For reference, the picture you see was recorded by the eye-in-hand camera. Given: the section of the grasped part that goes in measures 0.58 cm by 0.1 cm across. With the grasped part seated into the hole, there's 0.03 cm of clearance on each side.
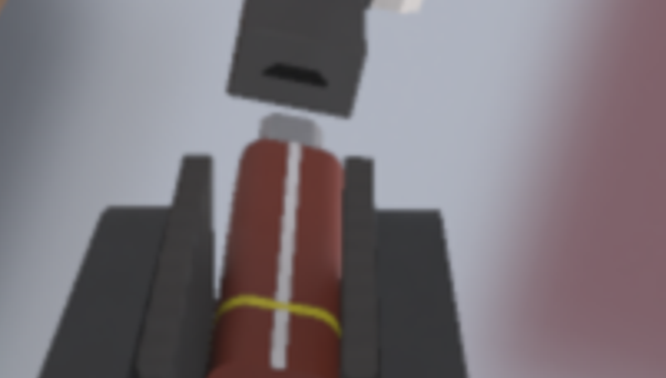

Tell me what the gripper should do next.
It's lined up and straight, so slide it straight in.
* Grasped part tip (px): (292, 120)
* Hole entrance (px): (296, 74)
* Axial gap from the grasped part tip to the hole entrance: 9.6 mm
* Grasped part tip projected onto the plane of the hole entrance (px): (296, 74)
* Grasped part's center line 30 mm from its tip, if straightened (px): (276, 318)
